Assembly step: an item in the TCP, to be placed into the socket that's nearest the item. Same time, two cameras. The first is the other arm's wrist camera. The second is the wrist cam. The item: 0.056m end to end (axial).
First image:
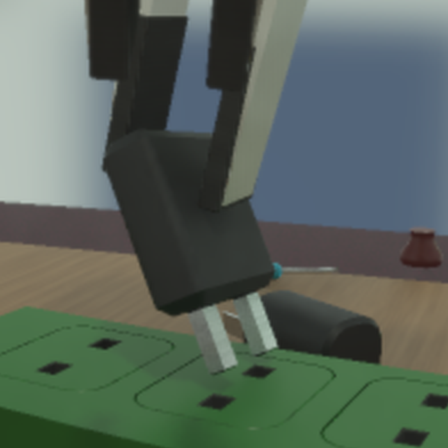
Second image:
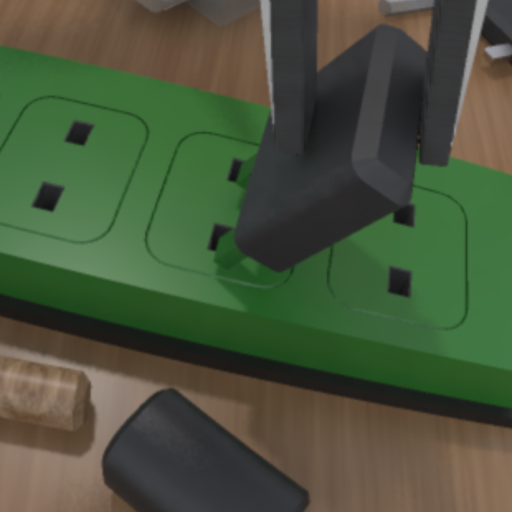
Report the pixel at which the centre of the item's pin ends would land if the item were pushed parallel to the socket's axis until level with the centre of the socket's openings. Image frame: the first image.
(245, 376)
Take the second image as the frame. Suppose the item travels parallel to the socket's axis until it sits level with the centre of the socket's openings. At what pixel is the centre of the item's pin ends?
(231, 224)
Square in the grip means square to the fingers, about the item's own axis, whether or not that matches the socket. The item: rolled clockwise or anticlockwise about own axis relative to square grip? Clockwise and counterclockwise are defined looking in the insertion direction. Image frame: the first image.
clockwise
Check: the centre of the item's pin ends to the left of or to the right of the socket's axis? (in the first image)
right
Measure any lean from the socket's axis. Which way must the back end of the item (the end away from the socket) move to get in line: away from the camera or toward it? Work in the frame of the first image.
Toward it
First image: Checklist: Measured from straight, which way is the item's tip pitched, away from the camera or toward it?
The tip is pitched 17° toward the camera.
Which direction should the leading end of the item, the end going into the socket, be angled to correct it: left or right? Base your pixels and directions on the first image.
left
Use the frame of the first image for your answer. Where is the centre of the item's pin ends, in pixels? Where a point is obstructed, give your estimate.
(246, 361)
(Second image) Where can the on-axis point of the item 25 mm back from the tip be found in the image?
(298, 169)
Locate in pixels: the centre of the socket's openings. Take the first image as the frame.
(238, 385)
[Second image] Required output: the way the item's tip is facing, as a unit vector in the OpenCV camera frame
[-0.70, 0.31, 0.64]
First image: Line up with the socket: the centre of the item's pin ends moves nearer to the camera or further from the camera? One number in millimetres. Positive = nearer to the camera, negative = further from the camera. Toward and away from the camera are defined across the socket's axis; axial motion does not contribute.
6.3
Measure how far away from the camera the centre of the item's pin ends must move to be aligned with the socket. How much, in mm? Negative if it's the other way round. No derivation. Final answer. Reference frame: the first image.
-6.3
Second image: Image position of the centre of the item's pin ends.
(233, 215)
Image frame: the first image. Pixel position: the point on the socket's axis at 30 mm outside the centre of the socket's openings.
(241, 256)
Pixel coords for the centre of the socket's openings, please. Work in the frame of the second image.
(232, 203)
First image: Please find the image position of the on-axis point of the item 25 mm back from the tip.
(208, 260)
